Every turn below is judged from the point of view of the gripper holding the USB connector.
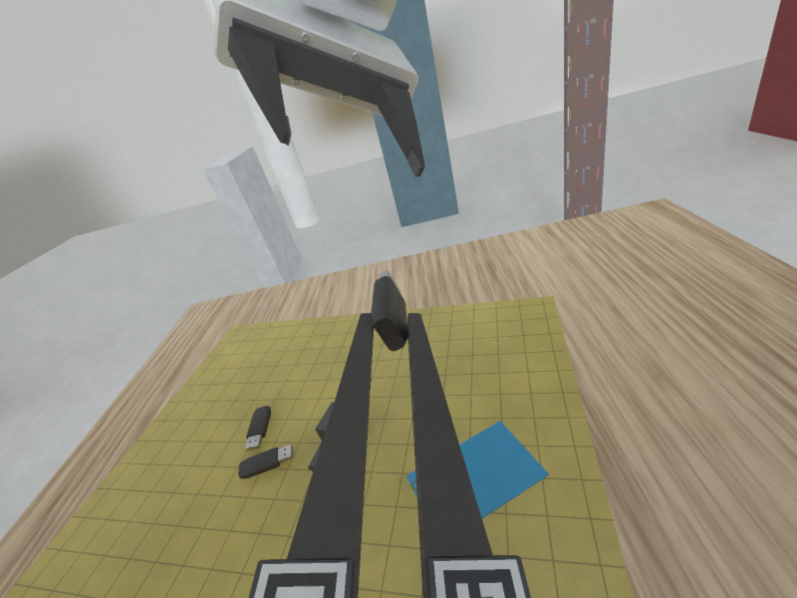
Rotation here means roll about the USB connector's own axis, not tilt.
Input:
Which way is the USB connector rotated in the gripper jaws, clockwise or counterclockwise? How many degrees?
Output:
29° counterclockwise
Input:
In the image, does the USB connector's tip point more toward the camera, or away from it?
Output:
away
